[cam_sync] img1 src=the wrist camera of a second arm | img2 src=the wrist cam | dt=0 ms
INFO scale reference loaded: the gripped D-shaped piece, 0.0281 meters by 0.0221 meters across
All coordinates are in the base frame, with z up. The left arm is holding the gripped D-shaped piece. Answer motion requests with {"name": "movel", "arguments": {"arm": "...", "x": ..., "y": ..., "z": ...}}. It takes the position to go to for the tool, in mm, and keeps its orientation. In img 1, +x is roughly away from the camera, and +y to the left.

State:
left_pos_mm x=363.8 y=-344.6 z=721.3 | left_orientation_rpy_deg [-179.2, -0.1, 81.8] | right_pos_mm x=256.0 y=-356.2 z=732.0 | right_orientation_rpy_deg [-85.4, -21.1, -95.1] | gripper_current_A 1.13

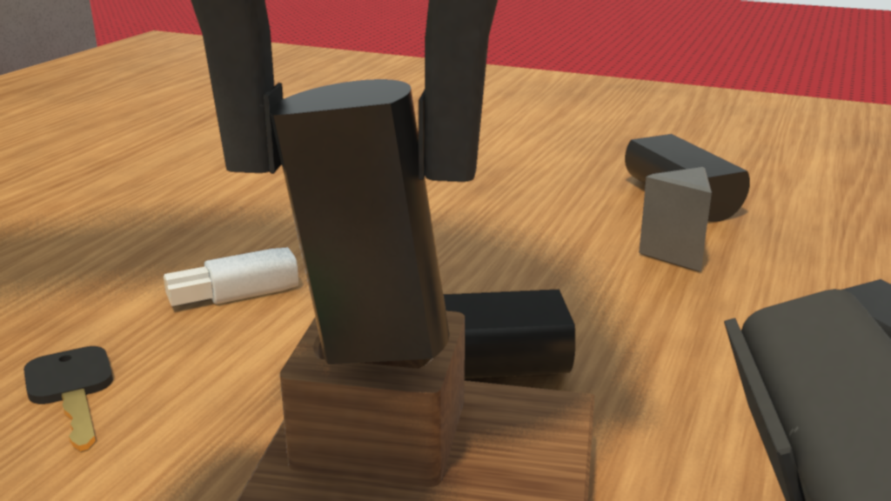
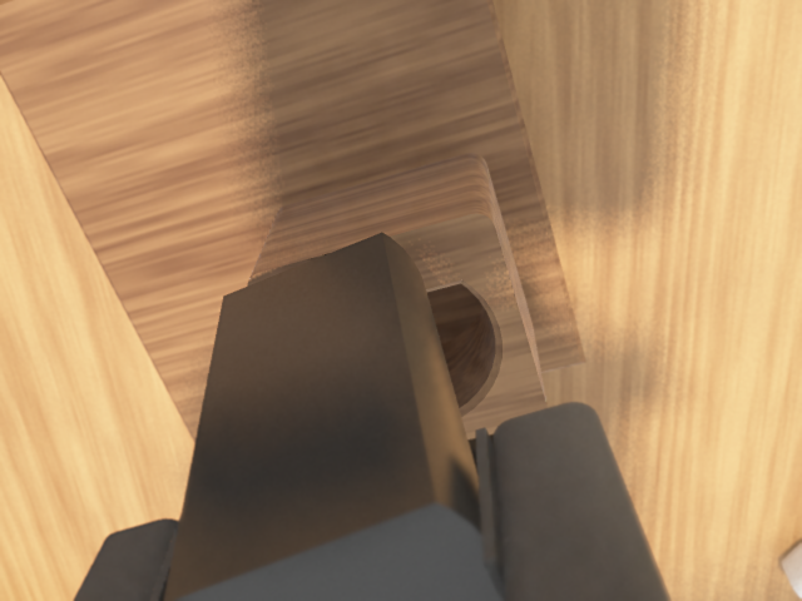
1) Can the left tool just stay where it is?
{"name": "movel", "arguments": {"arm": "left", "x": 363.8, "y": -344.6, "z": 721.3}}
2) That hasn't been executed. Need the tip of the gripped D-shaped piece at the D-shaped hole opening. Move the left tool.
{"name": "movel", "arguments": {"arm": "left", "x": 378.8, "y": -341.6, "z": 712.1}}
